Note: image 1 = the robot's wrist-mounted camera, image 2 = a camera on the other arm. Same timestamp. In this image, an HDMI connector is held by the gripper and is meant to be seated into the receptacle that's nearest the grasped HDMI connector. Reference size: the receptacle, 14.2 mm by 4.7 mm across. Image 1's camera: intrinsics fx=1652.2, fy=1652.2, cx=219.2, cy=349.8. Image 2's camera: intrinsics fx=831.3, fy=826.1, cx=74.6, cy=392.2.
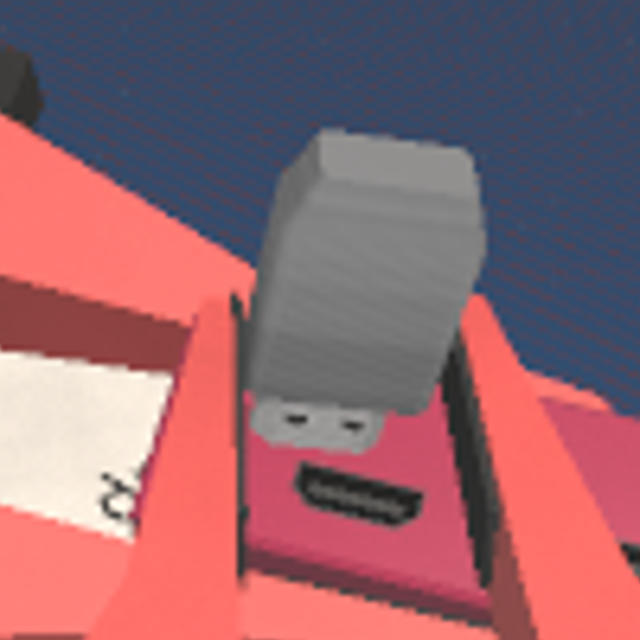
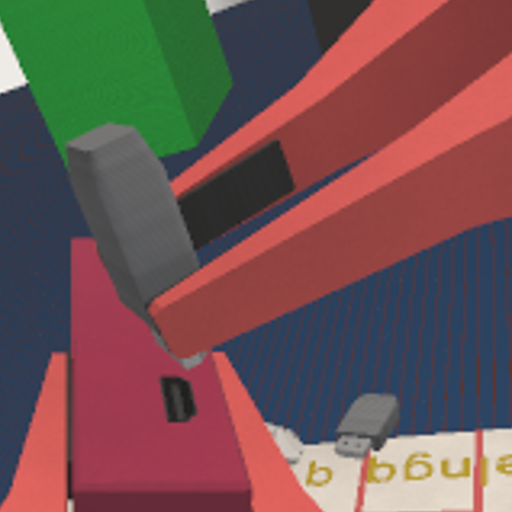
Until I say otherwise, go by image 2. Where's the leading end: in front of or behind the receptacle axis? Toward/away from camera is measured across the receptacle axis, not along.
in front

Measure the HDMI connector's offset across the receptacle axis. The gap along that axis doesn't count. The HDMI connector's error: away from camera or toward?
Toward the camera.

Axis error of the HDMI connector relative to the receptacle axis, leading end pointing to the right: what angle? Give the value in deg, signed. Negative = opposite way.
23

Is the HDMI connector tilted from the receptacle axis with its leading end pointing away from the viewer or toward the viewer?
toward

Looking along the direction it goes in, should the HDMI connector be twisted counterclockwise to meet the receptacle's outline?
No.

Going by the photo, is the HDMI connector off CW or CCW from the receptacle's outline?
It's off 16° CCW.

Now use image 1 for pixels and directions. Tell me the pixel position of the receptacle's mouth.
(356, 496)

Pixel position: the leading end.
(313, 435)

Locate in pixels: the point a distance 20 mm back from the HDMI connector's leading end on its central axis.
(356, 297)

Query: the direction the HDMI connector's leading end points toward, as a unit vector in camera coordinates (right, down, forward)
[-0.18, 0.73, 0.66]

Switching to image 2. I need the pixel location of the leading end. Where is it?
(183, 351)

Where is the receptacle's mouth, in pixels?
(178, 397)

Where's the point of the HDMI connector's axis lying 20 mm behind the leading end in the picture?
(140, 241)

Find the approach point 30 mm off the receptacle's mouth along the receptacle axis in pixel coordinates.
(190, 237)

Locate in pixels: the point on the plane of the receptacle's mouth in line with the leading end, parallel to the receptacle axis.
(179, 415)

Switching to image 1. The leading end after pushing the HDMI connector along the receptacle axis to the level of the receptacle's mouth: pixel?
(310, 480)
